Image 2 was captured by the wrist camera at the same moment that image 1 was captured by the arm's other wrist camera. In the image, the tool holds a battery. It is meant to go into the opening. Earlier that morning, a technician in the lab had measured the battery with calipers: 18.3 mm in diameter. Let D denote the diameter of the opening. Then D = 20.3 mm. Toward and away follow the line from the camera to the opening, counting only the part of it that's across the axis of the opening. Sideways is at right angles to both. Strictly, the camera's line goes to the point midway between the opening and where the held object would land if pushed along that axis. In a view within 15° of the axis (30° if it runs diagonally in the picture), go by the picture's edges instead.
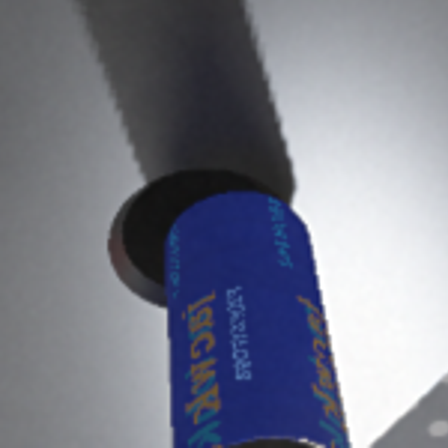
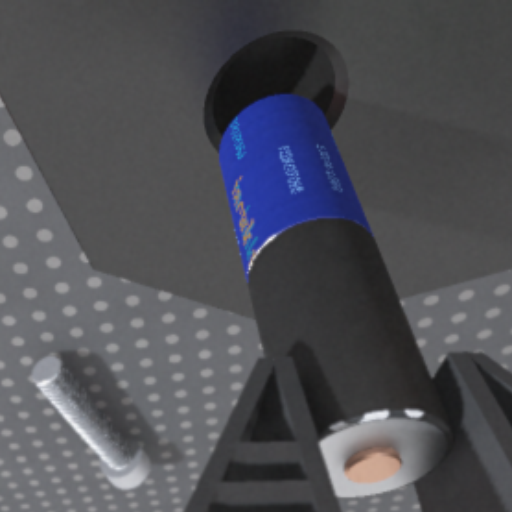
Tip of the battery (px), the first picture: (238, 248)
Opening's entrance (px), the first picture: (201, 242)
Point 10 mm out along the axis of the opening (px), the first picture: (208, 308)
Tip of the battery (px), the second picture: (272, 145)
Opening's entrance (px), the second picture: (274, 105)
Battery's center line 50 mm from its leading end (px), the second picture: (340, 364)
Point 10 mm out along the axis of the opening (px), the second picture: (284, 139)
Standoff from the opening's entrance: 4 mm
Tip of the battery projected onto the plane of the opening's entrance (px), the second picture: (269, 133)
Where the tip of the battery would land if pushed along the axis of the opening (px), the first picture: (235, 224)
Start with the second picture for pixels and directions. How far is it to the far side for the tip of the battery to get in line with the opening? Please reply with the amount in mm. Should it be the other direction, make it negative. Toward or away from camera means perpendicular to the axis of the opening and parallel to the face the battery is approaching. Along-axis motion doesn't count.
-5
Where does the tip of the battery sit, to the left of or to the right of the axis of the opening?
Left
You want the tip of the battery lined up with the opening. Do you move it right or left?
Right
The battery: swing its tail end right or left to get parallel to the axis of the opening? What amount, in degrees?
Left, 1°
